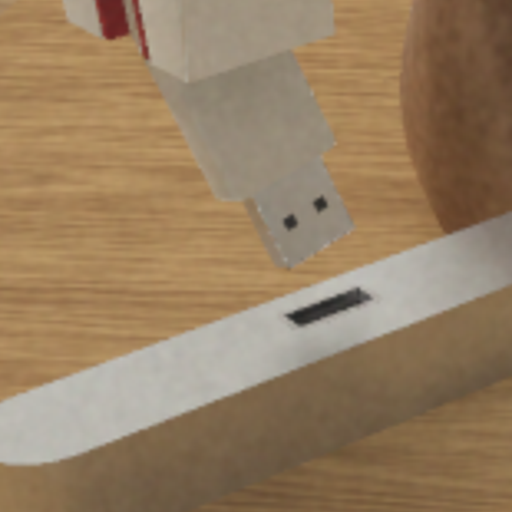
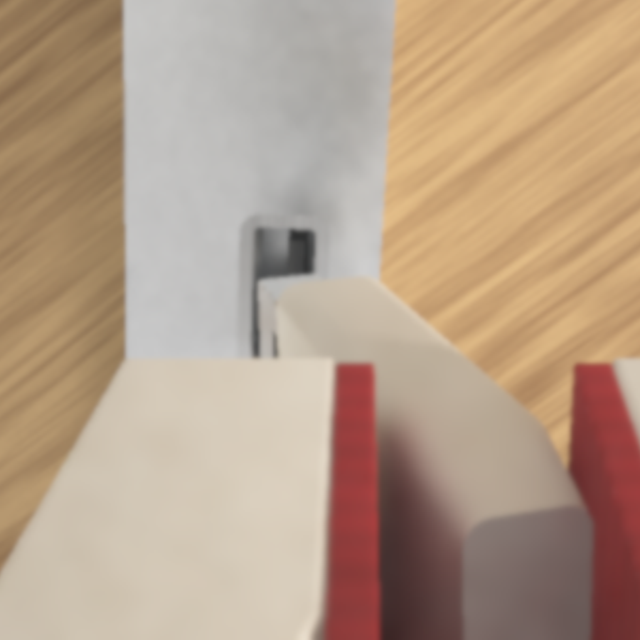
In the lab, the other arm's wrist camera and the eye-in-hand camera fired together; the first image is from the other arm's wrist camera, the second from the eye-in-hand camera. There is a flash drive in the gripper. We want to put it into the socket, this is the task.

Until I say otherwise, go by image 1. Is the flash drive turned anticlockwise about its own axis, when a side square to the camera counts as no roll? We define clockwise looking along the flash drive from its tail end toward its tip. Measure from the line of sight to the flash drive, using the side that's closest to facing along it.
Yes
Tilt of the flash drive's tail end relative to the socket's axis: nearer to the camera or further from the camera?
Further
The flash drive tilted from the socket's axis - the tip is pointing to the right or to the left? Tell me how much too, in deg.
Right, 17 degrees
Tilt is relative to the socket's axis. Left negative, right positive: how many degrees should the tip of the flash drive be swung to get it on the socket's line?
-17°
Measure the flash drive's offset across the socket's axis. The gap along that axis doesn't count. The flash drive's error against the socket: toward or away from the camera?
Away
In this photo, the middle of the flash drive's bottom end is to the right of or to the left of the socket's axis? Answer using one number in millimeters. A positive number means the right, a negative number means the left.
-1
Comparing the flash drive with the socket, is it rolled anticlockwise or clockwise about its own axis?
Anticlockwise
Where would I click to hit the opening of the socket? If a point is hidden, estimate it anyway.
(329, 307)
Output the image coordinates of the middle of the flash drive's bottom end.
(316, 247)
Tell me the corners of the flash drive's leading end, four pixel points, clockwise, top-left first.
(274, 267), (341, 226), (356, 228), (289, 269)
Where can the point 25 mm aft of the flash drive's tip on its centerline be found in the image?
(235, 88)
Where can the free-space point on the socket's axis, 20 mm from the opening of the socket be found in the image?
(309, 180)
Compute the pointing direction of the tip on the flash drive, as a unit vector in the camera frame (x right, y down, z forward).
[0.35, 0.83, 0.43]
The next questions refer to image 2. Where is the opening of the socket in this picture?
(282, 299)
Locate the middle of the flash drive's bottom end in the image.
(290, 356)
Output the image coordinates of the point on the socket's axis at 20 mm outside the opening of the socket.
(264, 437)
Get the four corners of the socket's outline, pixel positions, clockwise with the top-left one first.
(253, 226), (316, 229), (310, 370), (250, 367)
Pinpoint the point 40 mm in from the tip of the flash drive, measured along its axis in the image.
(497, 633)
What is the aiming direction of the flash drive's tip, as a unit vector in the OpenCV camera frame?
[-0.28, -0.13, 0.95]
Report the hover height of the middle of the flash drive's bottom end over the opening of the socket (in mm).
9 mm
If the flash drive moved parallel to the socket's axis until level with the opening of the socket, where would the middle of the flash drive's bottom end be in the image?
(296, 299)
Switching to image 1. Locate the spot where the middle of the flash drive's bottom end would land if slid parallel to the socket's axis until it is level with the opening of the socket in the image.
(325, 304)
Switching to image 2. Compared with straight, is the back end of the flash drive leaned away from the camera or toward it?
Toward the camera
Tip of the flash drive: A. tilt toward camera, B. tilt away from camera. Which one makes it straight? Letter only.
A
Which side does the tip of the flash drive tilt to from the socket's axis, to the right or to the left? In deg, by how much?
Left, 15 degrees
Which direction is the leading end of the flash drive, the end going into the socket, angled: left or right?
left
